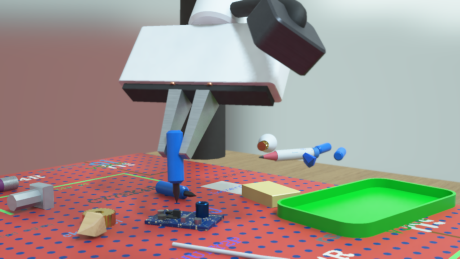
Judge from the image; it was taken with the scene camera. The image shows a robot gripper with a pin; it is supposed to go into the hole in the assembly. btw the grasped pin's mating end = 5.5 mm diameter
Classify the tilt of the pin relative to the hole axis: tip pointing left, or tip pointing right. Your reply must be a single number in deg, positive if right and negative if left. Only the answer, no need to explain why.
1

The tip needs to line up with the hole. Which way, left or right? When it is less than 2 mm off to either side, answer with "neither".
right

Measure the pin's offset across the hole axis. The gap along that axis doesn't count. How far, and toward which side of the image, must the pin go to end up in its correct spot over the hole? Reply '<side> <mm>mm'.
right 20.3mm

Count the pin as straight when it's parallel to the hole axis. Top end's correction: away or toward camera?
toward

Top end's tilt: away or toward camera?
away

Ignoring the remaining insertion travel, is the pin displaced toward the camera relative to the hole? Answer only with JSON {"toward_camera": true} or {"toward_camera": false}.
{"toward_camera": true}

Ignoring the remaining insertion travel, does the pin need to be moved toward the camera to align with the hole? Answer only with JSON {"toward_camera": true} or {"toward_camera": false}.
{"toward_camera": false}
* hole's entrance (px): (202, 202)
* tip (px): (176, 202)
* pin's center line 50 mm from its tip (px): (174, 137)
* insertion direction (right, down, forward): [0.00, 0.99, 0.12]
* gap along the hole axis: 8.6 mm
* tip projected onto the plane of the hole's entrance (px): (176, 213)
